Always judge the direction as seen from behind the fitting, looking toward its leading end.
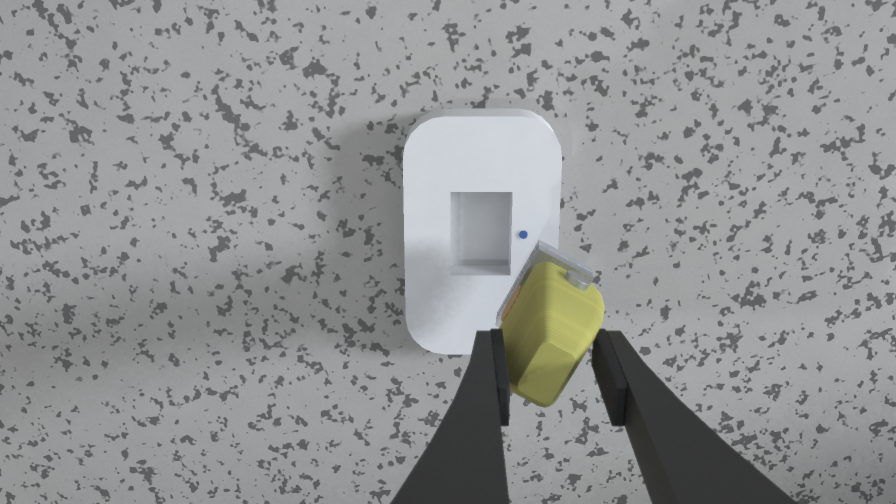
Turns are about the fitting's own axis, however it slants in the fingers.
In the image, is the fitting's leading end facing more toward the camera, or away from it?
Away

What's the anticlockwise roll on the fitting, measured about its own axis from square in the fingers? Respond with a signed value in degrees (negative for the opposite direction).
-28
